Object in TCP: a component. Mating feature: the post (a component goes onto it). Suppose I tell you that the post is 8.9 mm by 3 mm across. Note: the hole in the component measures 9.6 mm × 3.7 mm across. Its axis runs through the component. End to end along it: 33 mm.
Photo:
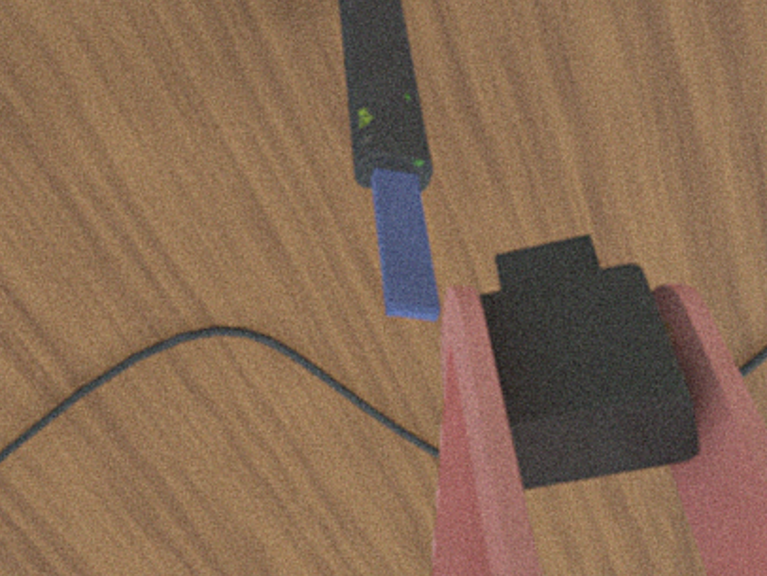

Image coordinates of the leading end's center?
(546, 263)
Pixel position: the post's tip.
(413, 315)
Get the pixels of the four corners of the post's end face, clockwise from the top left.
(391, 306), (439, 312), (435, 323), (387, 317)
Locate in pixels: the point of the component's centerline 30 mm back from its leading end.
(587, 423)
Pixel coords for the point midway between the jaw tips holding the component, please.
(554, 310)
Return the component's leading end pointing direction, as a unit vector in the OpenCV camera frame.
[0.03, -0.57, 0.82]
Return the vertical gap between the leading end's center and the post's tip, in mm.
11.1 mm
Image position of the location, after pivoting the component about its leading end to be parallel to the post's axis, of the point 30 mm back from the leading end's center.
(595, 429)
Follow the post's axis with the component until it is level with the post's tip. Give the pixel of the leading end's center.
(531, 214)
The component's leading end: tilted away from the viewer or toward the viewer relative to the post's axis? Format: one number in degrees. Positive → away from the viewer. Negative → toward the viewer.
2.5
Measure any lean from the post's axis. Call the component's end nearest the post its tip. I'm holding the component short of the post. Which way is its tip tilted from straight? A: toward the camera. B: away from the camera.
B
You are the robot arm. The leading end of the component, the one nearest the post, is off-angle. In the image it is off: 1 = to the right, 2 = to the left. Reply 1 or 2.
1
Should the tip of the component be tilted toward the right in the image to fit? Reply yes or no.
no
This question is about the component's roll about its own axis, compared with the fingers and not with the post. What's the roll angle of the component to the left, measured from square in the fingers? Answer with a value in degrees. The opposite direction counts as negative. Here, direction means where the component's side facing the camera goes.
18.1
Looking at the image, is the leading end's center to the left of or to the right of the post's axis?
Right
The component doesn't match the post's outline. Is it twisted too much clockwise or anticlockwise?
anticlockwise
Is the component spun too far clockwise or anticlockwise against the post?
anticlockwise
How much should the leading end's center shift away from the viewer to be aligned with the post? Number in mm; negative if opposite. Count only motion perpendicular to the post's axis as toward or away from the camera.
17.2
